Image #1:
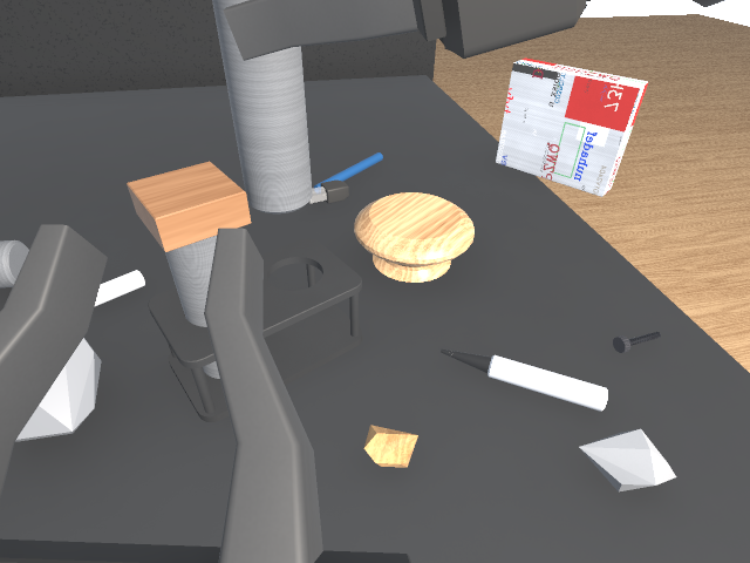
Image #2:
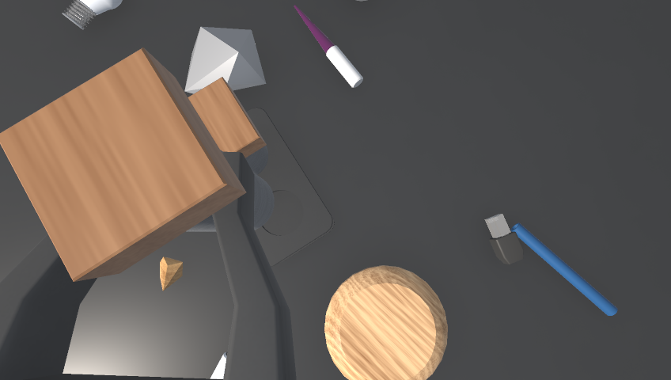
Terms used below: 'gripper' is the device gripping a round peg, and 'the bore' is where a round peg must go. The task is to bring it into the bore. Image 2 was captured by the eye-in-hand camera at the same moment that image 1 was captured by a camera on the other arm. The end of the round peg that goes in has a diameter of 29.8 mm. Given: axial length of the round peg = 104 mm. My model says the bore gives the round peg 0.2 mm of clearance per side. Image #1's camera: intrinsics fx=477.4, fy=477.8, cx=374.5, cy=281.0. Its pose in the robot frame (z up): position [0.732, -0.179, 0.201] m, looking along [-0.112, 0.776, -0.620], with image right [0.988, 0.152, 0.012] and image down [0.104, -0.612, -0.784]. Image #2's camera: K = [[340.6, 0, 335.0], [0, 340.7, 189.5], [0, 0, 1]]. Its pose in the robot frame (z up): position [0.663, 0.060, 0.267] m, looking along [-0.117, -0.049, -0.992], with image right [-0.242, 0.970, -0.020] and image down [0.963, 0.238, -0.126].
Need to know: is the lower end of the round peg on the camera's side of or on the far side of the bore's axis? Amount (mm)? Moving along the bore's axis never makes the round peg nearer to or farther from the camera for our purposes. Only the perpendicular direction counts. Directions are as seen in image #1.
8.6 mm to the camera's side

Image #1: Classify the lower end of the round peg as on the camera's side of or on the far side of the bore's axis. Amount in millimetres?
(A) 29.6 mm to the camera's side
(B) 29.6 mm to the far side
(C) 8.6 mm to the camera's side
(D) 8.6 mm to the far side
C

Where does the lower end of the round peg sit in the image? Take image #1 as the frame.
(280, 199)

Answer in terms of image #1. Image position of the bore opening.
(295, 273)

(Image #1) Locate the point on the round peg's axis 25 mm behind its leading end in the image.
(273, 147)

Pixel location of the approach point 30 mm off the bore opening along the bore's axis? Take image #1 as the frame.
(289, 225)

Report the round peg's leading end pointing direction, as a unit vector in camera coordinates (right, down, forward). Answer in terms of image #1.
[-0.01, 0.79, 0.62]

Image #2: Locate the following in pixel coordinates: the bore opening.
(280, 212)

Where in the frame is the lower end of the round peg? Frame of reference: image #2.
(246, 202)

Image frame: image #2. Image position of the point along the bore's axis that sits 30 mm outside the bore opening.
(271, 209)

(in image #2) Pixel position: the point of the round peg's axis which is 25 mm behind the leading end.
(230, 197)

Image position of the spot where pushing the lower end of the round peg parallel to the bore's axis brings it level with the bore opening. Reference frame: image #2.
(267, 209)

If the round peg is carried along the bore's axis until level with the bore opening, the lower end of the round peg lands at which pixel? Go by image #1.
(290, 283)
